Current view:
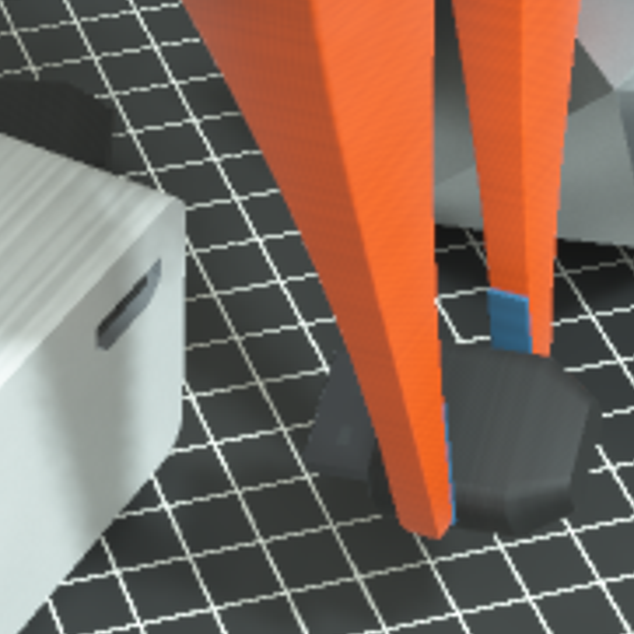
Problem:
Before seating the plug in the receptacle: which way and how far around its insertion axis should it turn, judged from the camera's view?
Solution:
clockwise 26°

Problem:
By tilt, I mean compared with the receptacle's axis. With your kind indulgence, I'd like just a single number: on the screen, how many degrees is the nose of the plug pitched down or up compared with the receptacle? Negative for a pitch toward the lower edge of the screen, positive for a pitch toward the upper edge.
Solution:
-11°

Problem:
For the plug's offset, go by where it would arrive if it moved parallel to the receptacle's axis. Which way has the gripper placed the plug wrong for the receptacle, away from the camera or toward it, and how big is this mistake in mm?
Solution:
Away from the camera, 2.9 mm.

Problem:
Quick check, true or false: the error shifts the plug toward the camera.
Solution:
False

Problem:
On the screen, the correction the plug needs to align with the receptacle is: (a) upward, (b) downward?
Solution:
(a) upward
